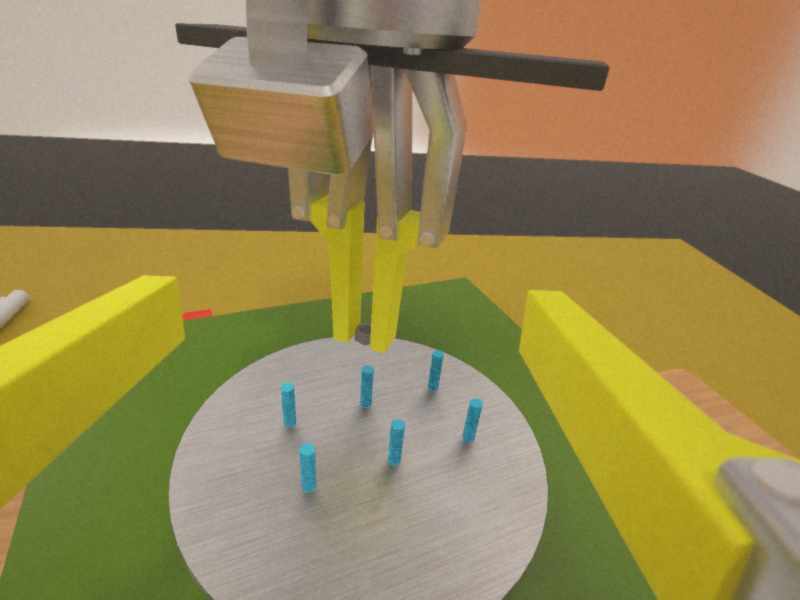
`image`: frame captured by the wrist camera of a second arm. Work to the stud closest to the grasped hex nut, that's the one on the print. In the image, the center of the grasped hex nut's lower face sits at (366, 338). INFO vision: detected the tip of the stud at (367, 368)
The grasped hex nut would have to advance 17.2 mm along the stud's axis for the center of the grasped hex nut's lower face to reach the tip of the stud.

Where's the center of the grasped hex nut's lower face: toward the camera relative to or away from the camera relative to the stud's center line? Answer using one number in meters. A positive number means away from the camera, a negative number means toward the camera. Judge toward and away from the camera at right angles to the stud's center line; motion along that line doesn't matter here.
+0.0005
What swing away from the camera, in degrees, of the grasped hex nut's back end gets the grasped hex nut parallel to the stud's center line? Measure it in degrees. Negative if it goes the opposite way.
0
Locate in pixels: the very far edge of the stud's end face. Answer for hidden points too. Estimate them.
(367, 364)
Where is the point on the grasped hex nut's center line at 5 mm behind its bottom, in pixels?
(366, 329)
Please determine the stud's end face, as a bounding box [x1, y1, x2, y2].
[361, 364, 373, 373]
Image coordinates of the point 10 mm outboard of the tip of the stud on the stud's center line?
(368, 352)
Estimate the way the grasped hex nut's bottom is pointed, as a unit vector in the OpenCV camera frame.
[-0.07, 0.84, 0.53]
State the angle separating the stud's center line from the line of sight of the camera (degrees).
49 deg
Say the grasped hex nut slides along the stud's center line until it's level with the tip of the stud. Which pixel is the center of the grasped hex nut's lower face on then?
(364, 368)
